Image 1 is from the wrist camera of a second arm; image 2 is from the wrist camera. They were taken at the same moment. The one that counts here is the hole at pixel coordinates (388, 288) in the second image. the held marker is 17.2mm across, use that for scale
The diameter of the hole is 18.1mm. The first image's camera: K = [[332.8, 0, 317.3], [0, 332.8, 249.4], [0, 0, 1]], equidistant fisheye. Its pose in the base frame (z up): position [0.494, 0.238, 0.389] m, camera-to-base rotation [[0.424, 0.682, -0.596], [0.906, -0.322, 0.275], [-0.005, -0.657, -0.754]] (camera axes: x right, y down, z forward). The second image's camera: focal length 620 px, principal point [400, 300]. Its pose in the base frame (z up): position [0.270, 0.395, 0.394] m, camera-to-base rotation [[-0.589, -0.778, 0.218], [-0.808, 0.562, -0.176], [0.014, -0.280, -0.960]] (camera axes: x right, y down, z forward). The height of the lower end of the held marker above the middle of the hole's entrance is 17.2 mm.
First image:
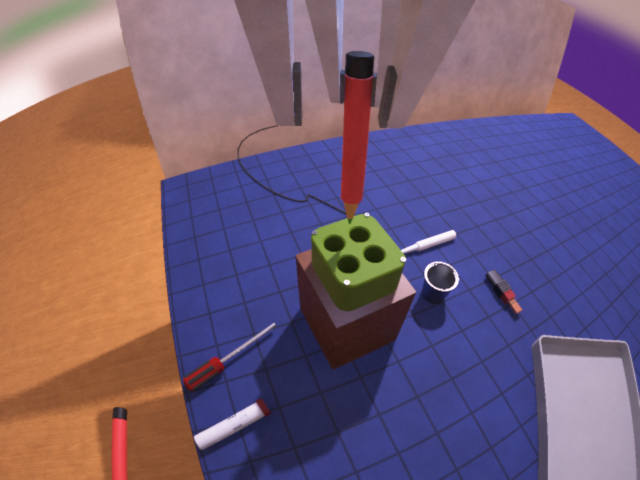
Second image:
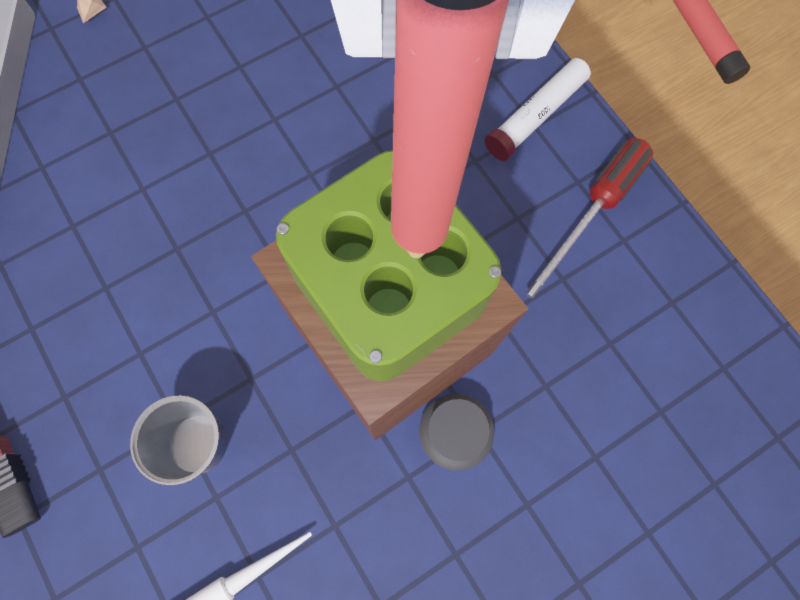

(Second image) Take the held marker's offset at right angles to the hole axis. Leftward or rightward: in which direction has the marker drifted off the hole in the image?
Rightward
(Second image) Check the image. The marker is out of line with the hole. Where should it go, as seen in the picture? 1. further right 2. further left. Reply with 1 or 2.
2
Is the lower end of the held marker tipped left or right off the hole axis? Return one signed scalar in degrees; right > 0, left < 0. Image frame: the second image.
-0.6
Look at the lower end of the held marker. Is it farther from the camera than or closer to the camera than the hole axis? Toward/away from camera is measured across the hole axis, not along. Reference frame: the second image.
Farther
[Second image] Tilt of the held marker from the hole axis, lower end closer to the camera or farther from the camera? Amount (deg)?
Farther, 0.5 degrees
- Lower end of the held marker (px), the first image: [349, 223]
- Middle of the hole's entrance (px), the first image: [359, 234]
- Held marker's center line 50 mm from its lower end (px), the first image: [353, 174]
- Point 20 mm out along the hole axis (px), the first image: [361, 217]
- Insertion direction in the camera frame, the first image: [0.00, 0.66, 0.75]
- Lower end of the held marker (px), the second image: [415, 258]
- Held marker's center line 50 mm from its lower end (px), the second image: [424, 194]
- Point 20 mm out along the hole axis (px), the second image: [388, 270]
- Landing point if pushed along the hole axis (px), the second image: [413, 274]
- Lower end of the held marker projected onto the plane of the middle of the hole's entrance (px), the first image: [348, 237]
